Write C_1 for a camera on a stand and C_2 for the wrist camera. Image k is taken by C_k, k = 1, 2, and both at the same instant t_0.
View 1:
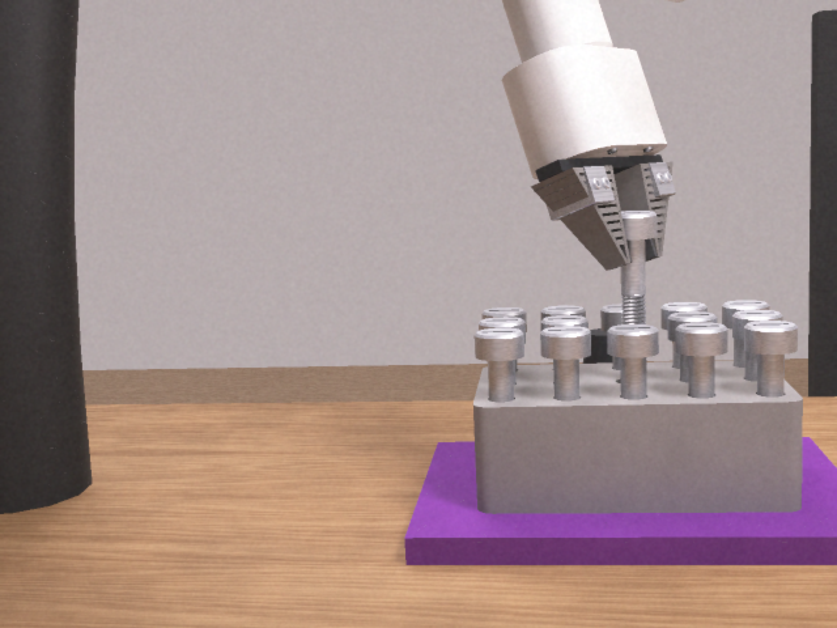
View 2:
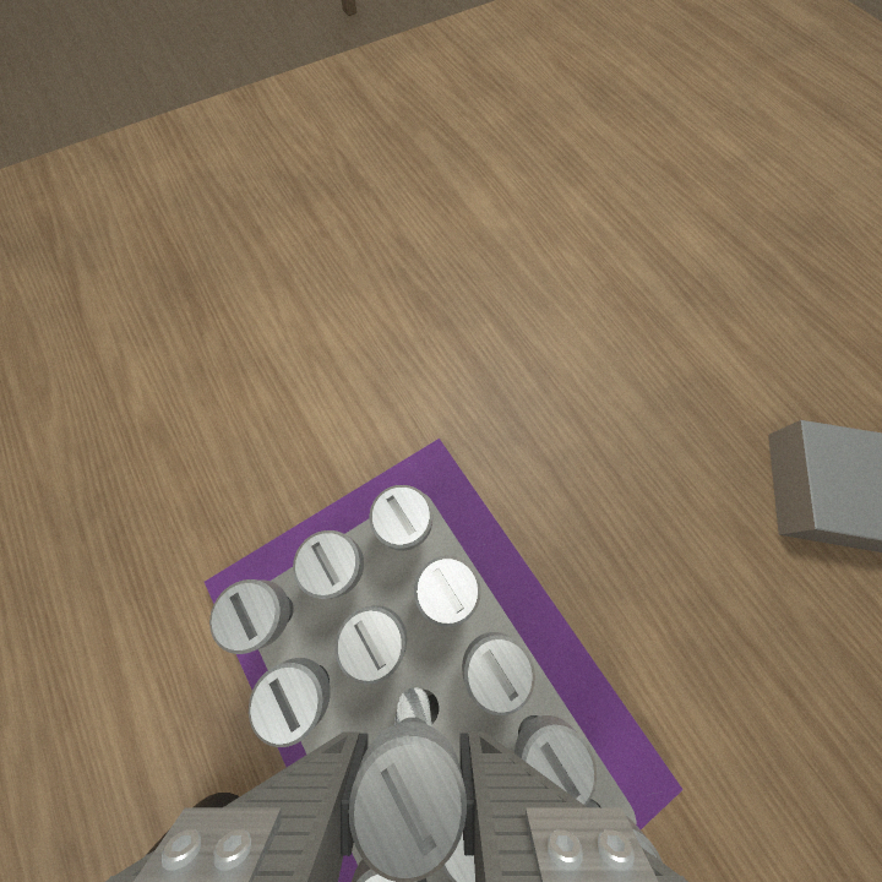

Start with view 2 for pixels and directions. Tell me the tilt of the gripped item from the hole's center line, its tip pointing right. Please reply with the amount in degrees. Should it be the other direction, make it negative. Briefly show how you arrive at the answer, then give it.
Tip at (413, 705)
50 mm back along its center line: (411, 754)
If it were straight, that would be at (405, 757)
The difference has a component of 5.8 px right
At about 3.91 px/mm, that's 5.8 / 3.91 = 1.5 mm
Its rear end leans asin(1.5 / 50) = 2° that way, so its tip points left
Answer: -2
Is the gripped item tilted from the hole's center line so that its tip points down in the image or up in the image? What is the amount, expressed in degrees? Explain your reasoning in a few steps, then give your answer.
Tip at (413, 705)
50 mm back along its center line: (411, 754)
If it were straight, that would be at (405, 757)
The difference has a component of 3.6 px up in the image
At about 4.69 px/mm, that's 3.6 / 4.69 = 0.8 mm
Its rear end leans asin(0.8 / 50) = 1° that way, so its tip points down in the image
Answer: Down, 1 deg
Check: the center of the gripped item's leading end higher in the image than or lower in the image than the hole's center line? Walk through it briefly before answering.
Tip at (413, 705), hole at (422, 708)
Gap along the axis ≈ 2.8 mm
Pushed straight in, it lands at (414, 703)
Its miss has a component of 5.1 px up in the image
Scale that way ≈ 3.08 px/mm
Offset = 5.1 / 3.08 = 1.7 mm
Answer: Higher
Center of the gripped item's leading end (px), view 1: (634, 374)
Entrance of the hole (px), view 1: (628, 381)
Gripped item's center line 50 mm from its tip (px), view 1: (633, 273)
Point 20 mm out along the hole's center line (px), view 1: (628, 340)
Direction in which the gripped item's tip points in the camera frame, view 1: [0.06, 0.98, 0.19]
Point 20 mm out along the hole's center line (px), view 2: (420, 725)
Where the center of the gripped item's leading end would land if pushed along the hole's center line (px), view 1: (634, 380)
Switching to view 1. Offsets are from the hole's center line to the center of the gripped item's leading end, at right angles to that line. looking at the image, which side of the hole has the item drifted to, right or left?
right
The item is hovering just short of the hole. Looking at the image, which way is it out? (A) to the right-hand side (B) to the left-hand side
A
